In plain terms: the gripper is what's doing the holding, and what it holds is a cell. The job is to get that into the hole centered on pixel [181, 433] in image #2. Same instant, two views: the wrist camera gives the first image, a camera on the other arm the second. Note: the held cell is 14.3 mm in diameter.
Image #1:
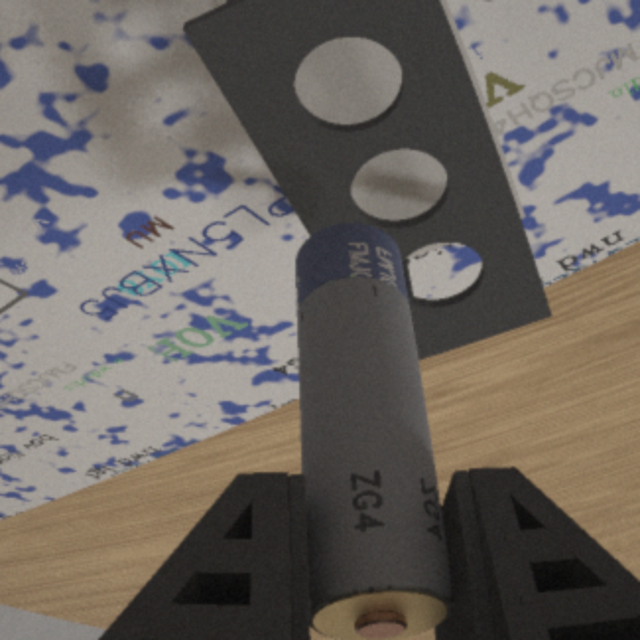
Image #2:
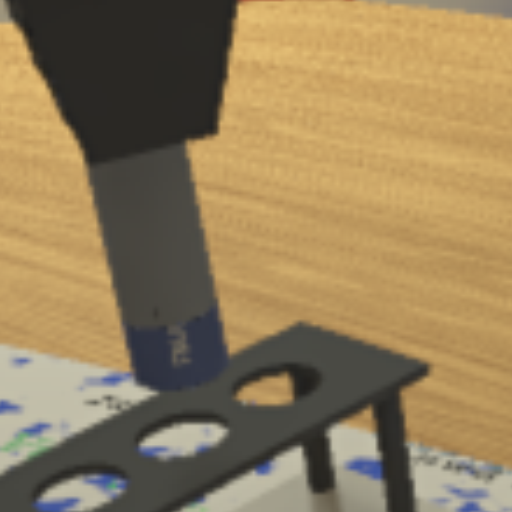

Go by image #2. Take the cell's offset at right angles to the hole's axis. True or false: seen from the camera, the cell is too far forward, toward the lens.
True
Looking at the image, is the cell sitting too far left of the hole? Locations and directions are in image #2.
No
